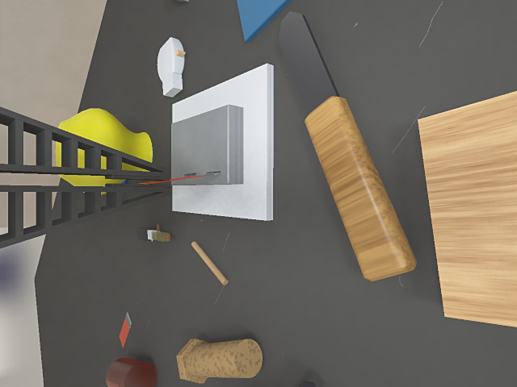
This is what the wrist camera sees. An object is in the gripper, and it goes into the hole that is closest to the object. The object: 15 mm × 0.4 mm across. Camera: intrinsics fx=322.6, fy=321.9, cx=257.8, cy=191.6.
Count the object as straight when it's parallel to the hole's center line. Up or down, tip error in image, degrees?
Up 8°
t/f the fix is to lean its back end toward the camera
false
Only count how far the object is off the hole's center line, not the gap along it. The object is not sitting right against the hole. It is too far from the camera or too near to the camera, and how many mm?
Too near to the camera, by 4.0 mm.
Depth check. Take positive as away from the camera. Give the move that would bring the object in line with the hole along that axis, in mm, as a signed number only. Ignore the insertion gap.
+4.0
